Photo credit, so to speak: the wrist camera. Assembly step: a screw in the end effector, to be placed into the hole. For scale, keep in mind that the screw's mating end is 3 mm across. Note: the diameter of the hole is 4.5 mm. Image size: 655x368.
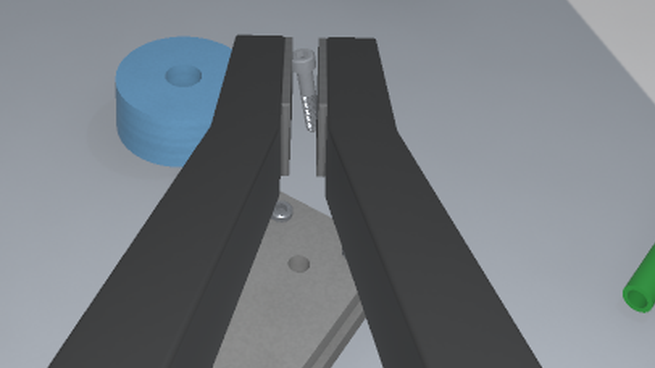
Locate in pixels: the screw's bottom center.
(314, 127)
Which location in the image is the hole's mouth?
(299, 263)
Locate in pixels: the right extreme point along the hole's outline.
(309, 265)
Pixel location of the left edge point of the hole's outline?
(288, 262)
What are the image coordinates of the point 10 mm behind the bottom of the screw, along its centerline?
(306, 83)
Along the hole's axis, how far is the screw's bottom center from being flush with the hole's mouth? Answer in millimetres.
34 mm
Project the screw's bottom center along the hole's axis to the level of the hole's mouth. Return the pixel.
(300, 257)
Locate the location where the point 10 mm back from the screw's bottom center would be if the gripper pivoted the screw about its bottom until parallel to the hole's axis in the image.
(318, 85)
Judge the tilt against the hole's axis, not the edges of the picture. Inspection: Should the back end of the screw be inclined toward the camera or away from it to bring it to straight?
The back end should be inclined 3° toward the camera.
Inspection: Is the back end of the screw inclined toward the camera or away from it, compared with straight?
The back end is inclined 3° away from the camera.
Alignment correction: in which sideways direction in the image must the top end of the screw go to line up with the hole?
Right
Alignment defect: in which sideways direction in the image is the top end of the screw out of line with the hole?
Left
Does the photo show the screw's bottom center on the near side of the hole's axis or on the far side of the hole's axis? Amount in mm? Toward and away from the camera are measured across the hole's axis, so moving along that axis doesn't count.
2 mm to the far side
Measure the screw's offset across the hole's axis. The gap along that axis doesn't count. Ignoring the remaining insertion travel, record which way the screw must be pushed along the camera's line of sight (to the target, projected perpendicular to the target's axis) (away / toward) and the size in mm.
Toward, 2 mm
